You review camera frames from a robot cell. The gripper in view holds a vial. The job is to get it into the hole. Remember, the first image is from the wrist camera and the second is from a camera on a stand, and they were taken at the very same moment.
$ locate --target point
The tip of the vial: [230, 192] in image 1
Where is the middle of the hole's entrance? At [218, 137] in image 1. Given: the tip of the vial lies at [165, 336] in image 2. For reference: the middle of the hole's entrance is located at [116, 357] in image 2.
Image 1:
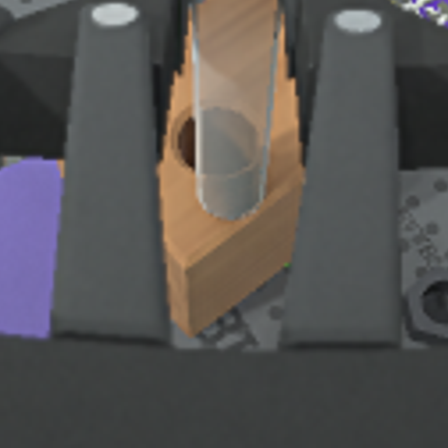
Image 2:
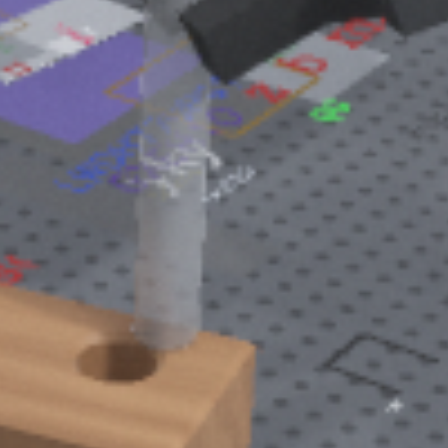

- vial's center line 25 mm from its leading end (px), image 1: [233, 128]
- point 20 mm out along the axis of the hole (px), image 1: [218, 84]
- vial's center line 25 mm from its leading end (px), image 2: [170, 223]
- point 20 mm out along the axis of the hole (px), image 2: [119, 266]
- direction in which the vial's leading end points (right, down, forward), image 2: [-0.05, 0.85, 0.52]
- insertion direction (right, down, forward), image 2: [-0.05, 0.85, 0.52]
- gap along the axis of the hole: 0.2 mm
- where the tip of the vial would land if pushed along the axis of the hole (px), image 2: [165, 336]
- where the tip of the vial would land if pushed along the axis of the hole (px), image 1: [230, 192]

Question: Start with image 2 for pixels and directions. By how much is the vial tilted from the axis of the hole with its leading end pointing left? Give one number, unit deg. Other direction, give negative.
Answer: 0

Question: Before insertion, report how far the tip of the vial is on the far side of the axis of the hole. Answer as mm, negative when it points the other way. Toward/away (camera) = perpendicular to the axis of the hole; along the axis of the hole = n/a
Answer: 7.9

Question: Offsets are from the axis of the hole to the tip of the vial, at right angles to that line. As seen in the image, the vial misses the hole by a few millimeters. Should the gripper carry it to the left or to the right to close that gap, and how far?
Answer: To the left, 9.3 mm

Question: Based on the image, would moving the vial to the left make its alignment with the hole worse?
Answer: No

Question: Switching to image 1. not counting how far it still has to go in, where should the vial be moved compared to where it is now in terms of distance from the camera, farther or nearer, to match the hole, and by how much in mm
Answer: farther, 11.9 mm

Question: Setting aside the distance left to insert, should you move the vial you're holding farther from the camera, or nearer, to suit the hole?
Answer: Farther
